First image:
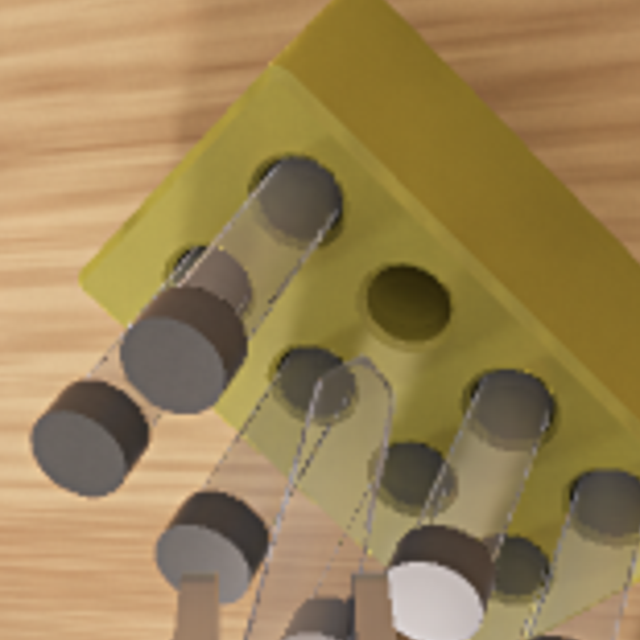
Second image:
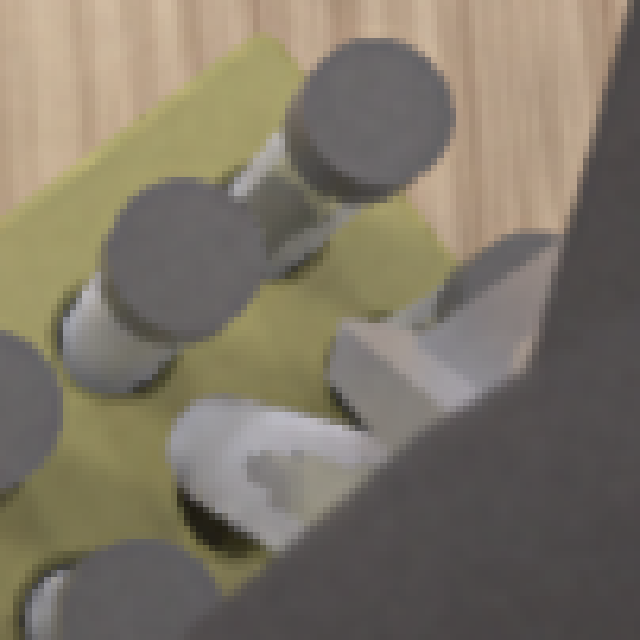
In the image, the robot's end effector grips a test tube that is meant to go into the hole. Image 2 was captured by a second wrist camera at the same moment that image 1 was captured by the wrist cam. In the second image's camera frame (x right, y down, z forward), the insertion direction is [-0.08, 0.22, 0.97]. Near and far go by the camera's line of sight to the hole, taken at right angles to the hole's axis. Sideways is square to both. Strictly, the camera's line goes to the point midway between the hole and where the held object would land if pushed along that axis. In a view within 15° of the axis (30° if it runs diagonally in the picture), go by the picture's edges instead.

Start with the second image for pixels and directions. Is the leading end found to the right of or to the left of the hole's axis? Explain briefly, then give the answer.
Leading end at (203, 441), hole at (237, 496)
Gap along the axis ≈ 6.8 mm
Pushed straight in, it lands at (191, 447)
Its miss has a component of 45.5 px to the left
Scale that way ≈ 9.56 px/mm
Offset = 45.5 / 9.56 = 4.8 mm
=> left
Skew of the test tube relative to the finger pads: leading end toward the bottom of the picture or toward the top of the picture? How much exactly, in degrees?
9° down
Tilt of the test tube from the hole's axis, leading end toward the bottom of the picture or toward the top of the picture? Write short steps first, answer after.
Leading end at (203, 441)
30 mm back along its center line: (278, 475)
If it were straight, that would be at (270, 405)
The difference has a component of 69.5 px toward the bottom of the picture
At about 12.17 px/mm, that's 69.5 / 12.17 = 5.7 mm
Its back end leans asin(5.7 / 30) = 11° that way, so its leading end points toward the top of the picture
=> up
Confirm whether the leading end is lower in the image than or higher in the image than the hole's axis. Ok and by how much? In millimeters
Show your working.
Leading end at (203, 441), hole at (237, 496)
Gap along the axis ≈ 6.8 mm
Pushed straight in, it lands at (191, 447)
Its miss has a component of 48.8 px toward the top of the picture
Scale that way ≈ 9.74 px/mm
Offset = 48.8 / 9.74 = 5.0 mm
=> 5.0 mm higher
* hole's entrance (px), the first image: (406, 308)
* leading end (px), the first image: (363, 364)
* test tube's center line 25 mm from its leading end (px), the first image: (338, 463)
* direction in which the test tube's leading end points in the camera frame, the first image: [0.16, -0.57, 0.80]
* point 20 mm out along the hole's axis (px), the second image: (282, 482)
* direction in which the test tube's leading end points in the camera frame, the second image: [-0.09, 0.03, 0.99]
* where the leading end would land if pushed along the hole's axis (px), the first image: (377, 338)
